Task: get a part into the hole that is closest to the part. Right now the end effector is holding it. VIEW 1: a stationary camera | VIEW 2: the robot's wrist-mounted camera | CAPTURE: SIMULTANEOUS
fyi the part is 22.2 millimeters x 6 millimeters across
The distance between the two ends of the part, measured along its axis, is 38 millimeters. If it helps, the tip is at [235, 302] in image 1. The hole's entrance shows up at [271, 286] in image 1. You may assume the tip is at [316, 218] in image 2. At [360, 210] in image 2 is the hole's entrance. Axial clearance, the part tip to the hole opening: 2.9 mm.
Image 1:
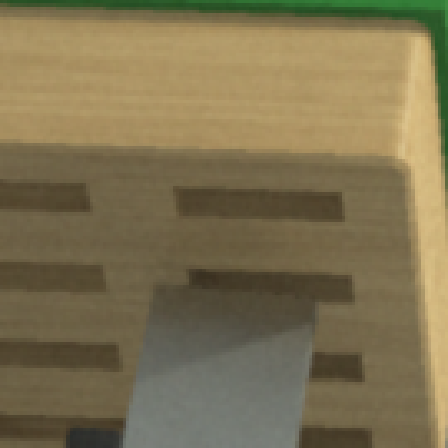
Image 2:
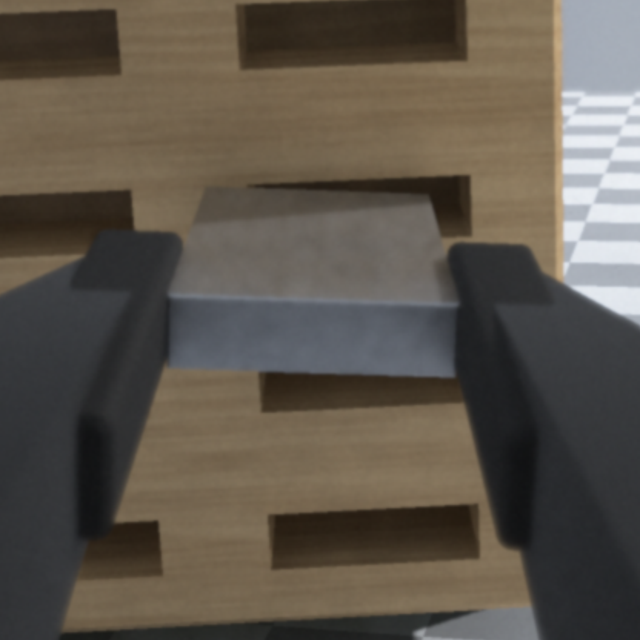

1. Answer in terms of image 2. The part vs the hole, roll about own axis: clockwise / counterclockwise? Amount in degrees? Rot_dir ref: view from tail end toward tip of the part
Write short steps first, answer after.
Across its tip, its midline runs from [205, 214] to [426, 222]
Matched to the hole, that would run from [205, 223] to [426, 213]
So it's rolled about 5° clockwise
So: clockwise, 5 degrees
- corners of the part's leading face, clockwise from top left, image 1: [154, 282], [316, 296], [316, 322], [155, 308]
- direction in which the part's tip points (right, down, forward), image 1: [0.06, -0.66, 0.75]
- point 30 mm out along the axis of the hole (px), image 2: [367, 293]
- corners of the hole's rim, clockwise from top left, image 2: [246, 184], [470, 174], [472, 236], [250, 246]
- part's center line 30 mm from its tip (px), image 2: [314, 305]
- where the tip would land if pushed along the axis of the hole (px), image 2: [316, 212]
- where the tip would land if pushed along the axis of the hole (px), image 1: [239, 285]
